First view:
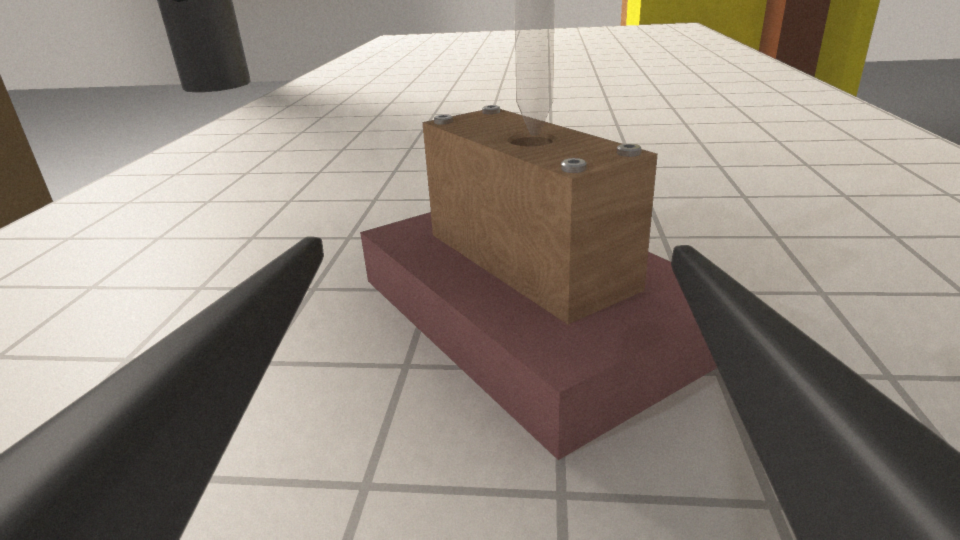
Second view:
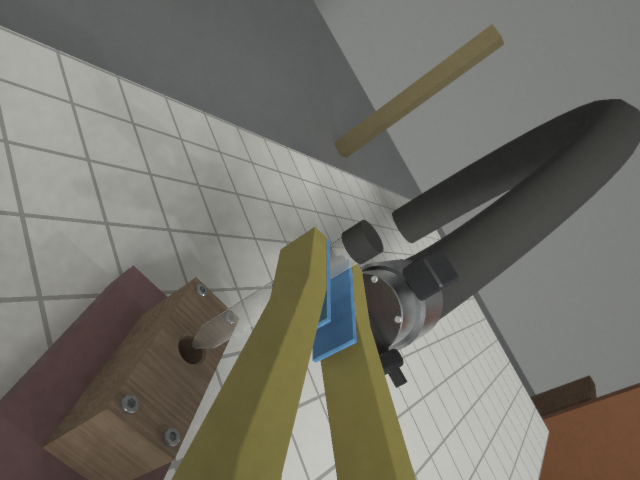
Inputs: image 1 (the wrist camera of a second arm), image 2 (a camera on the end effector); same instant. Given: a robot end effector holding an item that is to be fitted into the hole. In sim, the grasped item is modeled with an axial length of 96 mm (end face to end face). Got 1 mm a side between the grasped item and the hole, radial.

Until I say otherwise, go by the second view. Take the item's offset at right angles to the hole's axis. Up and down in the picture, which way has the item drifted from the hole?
Up
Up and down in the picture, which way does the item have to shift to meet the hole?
Down
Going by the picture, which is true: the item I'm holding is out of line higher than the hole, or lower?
higher
